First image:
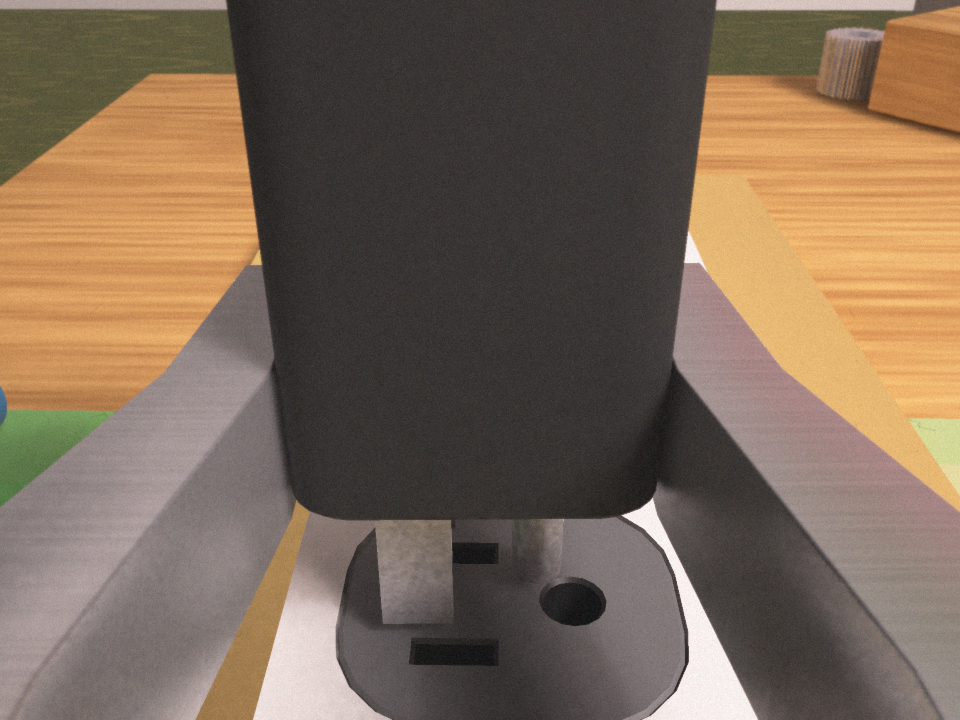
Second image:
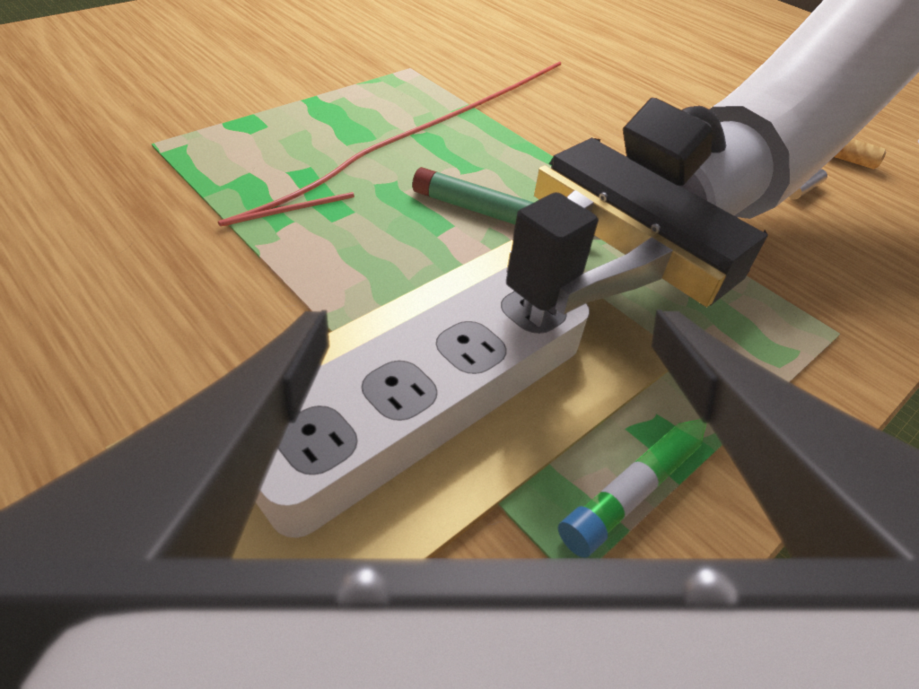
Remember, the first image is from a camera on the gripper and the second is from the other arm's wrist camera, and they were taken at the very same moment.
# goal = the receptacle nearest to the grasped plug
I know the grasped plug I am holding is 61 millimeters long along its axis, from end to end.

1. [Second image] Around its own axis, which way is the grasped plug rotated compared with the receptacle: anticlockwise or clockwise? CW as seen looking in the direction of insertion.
anticlockwise

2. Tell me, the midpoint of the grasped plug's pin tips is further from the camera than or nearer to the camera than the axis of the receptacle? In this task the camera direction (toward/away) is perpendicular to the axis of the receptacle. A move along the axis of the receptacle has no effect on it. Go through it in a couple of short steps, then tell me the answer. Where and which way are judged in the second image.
The second image: tip at (536, 312), receptacle at (533, 309)
The first image: tip at (475, 570), receptacle at (510, 599)
Let g be the gap along the axis, d the offset away from the second image's camera, and s the offset to the right in the second image
s ≈ 1.5 mm
In the second image it looks -1.3 mm out along the axis: 0.73 g + 0.68 d = -1.3
In the first image it looks 2.7 mm out along the axis: 0.7 g - 0.57 d - 0.43 s = 2.7
Solving: g = 1.7 mm, d = -3.8 mm
So: nearer

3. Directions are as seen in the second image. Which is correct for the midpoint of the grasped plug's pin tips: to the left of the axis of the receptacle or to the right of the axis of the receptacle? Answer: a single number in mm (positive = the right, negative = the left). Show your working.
Tip at (536, 312), receptacle at (533, 309)
Gap along the axis ≈ 1.7 mm
Pushed straight in, it lands at (535, 314)
Its miss has a component of 3.0 px to the right
Scale that way ≈ 1.96 px/mm
Offset = 3.0 / 1.96 = 1.5 mm
So: 1.5

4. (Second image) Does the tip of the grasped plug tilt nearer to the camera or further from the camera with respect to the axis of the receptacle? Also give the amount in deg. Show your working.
If it were straight, the grasped plug would be seen about 47° from end-on
It's seen about 47° from end-on
Its top leans 47 - 47 = 0°
So: 0°
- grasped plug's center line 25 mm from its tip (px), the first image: (473, 345)
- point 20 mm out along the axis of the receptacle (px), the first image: (514, 427)
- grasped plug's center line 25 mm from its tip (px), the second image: (544, 275)
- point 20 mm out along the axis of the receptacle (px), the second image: (540, 280)
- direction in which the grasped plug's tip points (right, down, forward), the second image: [-0.07, 0.68, 0.73]
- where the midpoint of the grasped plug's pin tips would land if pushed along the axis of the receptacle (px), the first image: (475, 582)
